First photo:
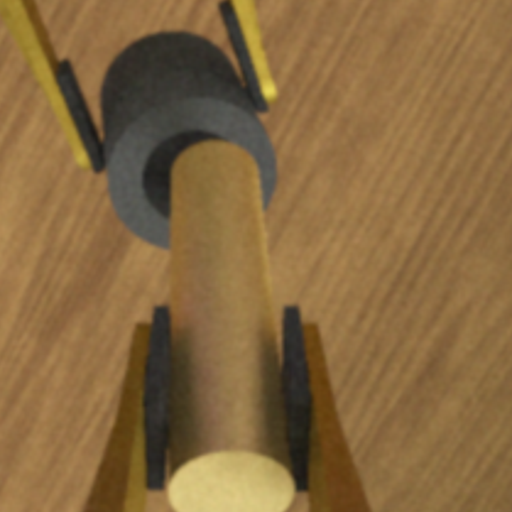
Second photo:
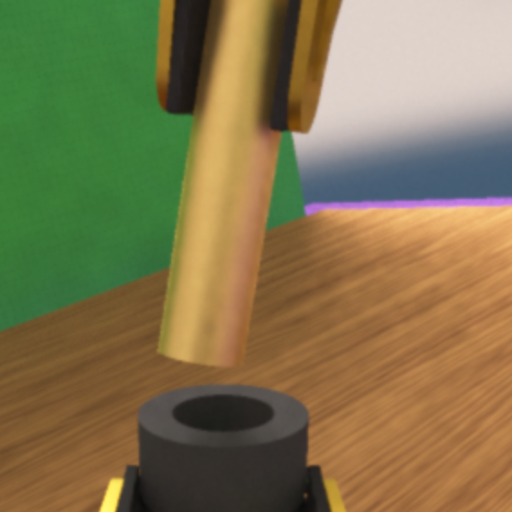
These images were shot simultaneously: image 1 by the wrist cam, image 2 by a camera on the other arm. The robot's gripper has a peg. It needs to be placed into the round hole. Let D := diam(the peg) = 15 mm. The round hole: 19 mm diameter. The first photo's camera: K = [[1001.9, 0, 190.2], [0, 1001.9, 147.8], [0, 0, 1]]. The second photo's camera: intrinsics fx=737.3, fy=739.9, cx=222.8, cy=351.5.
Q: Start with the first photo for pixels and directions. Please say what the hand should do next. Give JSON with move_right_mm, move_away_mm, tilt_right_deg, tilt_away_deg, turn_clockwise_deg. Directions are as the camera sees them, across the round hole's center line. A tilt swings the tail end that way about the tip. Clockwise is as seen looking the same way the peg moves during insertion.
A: {"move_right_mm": -3.7, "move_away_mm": 4.9, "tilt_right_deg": 9, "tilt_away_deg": -9, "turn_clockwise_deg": 0}
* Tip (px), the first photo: (214, 176)
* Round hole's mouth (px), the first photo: (193, 177)
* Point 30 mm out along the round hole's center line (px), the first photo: (216, 259)
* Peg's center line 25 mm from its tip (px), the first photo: (219, 275)
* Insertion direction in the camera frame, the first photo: [-0.12, -0.40, 0.91]
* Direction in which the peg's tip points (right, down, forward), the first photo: [-0.01, -0.57, 0.82]
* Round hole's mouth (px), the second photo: (223, 411)
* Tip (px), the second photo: (200, 357)
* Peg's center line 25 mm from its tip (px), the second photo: (223, 212)
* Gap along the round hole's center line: 12.0 mm
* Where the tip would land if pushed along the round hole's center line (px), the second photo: (201, 421)
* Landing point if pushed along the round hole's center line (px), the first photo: (205, 148)
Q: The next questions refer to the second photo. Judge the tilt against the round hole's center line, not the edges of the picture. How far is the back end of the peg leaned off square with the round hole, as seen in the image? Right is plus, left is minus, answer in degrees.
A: 9°
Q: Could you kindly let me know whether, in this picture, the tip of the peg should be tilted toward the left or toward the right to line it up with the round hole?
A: The tip should be tilted toward the right.
